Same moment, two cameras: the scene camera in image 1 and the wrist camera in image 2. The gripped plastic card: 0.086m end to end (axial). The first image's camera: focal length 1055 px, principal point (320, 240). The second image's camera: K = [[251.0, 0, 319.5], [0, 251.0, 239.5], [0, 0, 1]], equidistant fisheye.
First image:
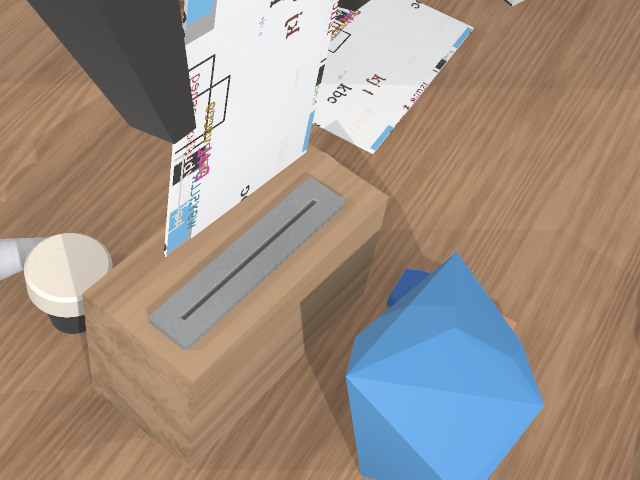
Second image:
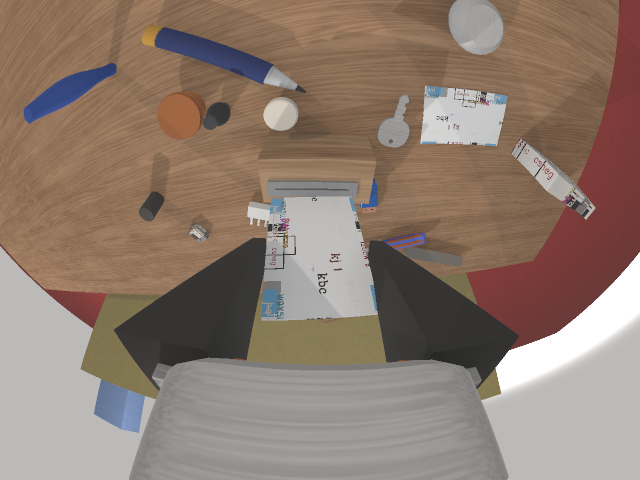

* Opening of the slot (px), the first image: (252, 255)
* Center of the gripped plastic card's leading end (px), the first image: (238, 201)
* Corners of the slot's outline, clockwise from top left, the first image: (183, 314), (311, 200), (314, 203), (187, 317)
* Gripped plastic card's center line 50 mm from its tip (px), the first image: (262, 49)
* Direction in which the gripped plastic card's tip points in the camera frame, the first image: [-0.16, 0.65, 0.74]
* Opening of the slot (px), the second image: (312, 189)
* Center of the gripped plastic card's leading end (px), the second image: (311, 197)
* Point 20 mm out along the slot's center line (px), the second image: (311, 206)
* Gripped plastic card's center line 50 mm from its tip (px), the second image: (316, 255)
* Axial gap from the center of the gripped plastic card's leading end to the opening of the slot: 17 mm
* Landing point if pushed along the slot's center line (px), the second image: (312, 182)
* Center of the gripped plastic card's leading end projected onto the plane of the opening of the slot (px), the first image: (235, 242)
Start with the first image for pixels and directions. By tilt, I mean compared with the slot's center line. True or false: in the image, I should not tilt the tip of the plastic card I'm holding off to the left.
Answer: True
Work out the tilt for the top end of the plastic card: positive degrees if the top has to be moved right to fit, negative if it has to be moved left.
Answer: -2.7°
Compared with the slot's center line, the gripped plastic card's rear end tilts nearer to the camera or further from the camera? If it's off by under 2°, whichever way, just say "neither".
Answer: Further
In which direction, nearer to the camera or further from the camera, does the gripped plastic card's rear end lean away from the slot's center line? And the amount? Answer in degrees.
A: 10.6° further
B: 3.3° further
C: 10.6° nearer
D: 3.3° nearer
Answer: B
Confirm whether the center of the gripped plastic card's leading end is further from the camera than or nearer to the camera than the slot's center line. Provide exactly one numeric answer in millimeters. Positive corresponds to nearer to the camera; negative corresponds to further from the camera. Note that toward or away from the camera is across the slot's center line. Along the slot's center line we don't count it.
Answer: -4
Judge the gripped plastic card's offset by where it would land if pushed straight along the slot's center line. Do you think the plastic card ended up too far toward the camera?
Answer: No
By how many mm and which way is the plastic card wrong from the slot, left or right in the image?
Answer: 5 mm left
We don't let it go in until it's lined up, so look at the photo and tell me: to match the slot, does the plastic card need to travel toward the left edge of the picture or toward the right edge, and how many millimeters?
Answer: Toward the right edge, 5 mm
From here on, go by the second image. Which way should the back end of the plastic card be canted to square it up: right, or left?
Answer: It should be canted left.
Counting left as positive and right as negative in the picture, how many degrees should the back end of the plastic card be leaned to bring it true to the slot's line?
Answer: 4.3°
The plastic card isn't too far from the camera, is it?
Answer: No, it isn't.
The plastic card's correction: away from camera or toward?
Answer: Away from the camera.
